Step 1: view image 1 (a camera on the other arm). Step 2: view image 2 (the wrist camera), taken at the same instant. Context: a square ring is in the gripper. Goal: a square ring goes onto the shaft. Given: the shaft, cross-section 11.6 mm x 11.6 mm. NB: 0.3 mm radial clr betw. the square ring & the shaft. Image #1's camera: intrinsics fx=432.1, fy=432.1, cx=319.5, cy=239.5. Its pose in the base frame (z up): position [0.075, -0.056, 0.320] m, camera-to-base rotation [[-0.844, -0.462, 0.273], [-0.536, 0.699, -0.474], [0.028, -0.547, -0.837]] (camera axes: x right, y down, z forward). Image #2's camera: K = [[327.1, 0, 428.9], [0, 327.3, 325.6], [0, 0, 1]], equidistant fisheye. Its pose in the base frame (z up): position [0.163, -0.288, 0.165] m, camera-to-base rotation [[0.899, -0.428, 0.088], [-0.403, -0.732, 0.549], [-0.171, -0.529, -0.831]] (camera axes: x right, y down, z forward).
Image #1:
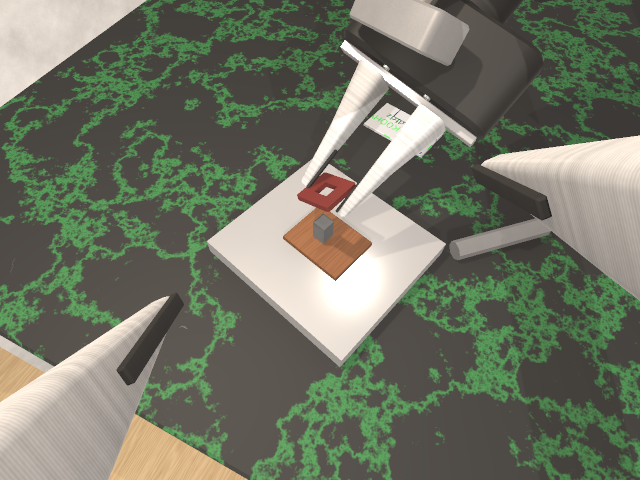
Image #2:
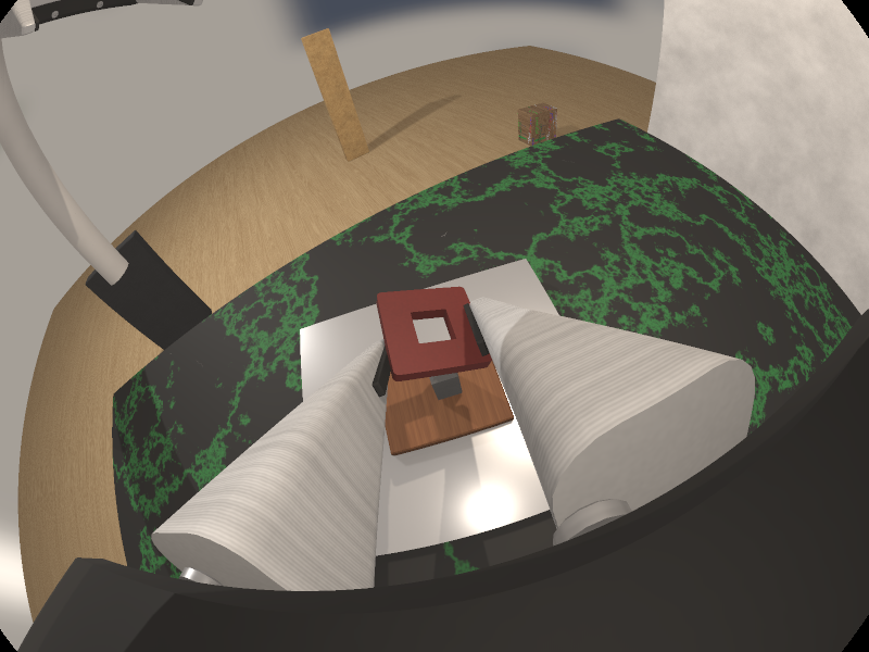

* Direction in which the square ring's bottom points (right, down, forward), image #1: [0.23, 0.71, 0.66]
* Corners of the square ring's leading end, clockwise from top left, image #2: (375,301), (460,294), (489,367), (393,382)
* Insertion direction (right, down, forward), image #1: [-0.03, 0.55, 0.84]
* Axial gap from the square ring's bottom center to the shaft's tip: 30.0 mm
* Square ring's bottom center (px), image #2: (430,333)

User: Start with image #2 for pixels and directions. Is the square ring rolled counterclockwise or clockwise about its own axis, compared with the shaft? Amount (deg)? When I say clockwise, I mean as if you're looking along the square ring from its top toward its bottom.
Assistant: 1 degree counterclockwise

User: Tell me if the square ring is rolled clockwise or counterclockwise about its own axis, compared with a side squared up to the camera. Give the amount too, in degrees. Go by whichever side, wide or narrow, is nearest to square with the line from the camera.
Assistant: 28 degrees counterclockwise

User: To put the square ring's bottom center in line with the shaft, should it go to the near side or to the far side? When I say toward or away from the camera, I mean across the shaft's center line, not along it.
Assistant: Far side

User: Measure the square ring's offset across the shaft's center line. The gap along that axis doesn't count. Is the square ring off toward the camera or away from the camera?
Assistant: toward the camera
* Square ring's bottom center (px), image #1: (327,193)
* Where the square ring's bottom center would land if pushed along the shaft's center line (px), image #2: (443,371)

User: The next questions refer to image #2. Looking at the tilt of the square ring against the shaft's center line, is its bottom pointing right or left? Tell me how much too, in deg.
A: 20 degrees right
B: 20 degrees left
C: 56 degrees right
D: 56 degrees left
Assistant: B

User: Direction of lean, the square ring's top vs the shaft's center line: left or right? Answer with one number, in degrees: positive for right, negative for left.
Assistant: 20
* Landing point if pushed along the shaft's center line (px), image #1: (325,218)
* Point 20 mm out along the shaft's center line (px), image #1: (324,204)
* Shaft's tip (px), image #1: (323,220)
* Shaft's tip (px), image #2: (440,366)

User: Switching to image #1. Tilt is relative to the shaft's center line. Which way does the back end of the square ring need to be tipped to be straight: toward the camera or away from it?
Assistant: The back end needs to be tipped toward the camera.

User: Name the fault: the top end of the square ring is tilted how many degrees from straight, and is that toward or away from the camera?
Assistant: 13 degrees away from the camera

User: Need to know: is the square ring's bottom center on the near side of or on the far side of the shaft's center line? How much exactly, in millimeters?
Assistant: 2.2 mm to the far side

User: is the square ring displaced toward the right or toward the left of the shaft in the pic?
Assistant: toward the right

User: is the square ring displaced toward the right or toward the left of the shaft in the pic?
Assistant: toward the right
